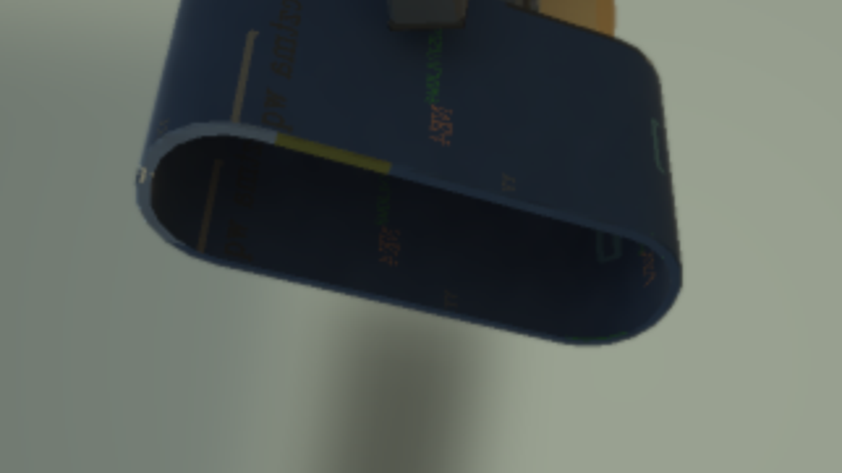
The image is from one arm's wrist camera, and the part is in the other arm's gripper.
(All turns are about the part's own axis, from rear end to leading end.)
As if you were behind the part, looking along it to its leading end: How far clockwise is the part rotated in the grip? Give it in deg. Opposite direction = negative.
-25
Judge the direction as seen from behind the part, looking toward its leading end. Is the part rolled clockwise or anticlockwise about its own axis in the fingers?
Anticlockwise
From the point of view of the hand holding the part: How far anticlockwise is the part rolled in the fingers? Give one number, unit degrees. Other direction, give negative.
25
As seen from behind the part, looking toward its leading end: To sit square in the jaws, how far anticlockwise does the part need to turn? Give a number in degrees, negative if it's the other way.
-25
